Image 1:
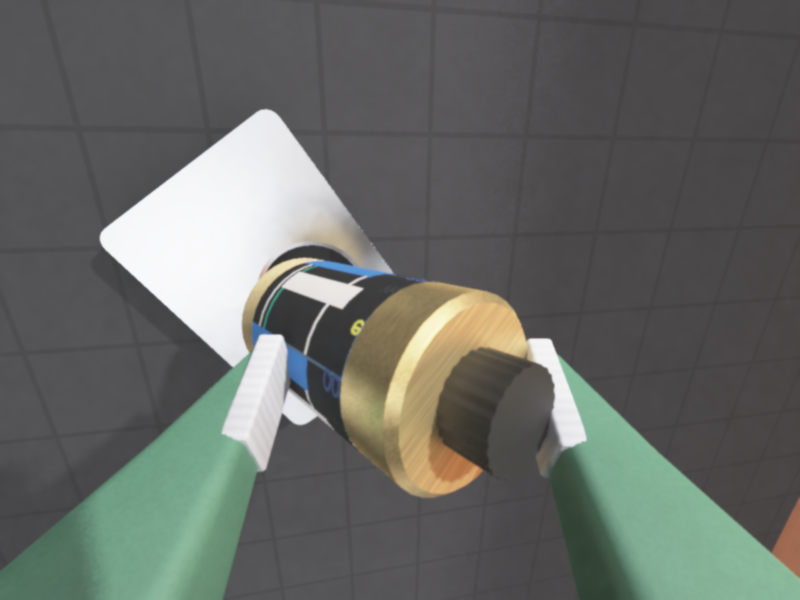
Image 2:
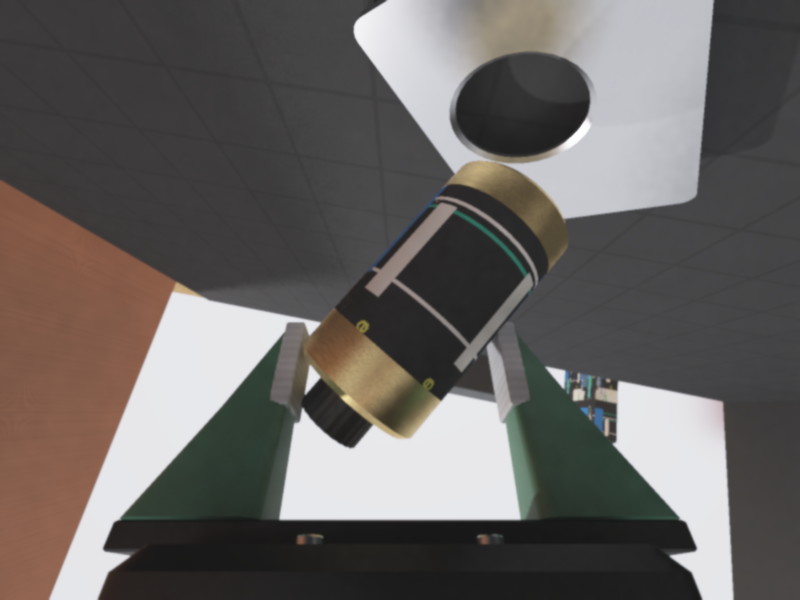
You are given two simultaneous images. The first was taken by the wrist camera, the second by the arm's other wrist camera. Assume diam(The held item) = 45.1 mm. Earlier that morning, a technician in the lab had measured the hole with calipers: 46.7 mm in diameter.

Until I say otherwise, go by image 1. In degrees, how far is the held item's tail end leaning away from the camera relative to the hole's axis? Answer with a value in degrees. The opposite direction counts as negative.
-13
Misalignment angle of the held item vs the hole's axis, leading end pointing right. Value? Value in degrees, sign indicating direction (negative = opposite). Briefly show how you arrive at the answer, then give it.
Leading end at (301, 317)
50 mm back along its center line: (382, 355)
If it were straight, that would be at (288, 394)
The difference has a component of 88.4 px right
At about 3.82 px/mm, that's 88.4 / 3.82 = 23.1 mm
Its tail end leans asin(23.1 / 50) = 28° that way, so its leading end points left
Final answer: -28
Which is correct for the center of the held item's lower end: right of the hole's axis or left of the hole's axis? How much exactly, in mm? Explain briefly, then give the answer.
Leading end at (301, 317), hole at (313, 294)
Gap along the axis ≈ 35.9 mm
Pushed straight in, it lands at (307, 287)
Its miss has a component of 7.1 px left
Scale that way ≈ 2.19 px/mm
Offset = 7.1 / 2.19 = 3.2 mm
Final answer: left, 3.2 mm
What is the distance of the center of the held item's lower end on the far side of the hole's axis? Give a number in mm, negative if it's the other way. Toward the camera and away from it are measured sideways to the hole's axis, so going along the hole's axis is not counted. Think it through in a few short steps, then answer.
Image 1: leading end at (301, 317), hole at (313, 294)
Image 2: leading end at (511, 209), hole at (518, 117)
Let g be the gap along the axis, d the offset away from image 1's camera, and s the offset to the right in image 1
s ≈ -3.2 mm
In image 1 it looks 9.1 mm out along the axis: 0.33 g + 0.94 d + 0.03 s = 9.1
In image 2 it looks 28.4 mm out along the axis: 0.71 g - 0.64 d - 0.28 s = 28.4
Solving: g = 36.1 mm, d = -2.9 mm
Final answer: -2.9
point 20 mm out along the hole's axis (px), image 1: (311, 310)
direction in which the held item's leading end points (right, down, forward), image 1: [-0.64, -0.17, 0.75]
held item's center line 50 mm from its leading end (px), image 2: (418, 318)
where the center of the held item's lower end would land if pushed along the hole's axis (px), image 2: (522, 125)
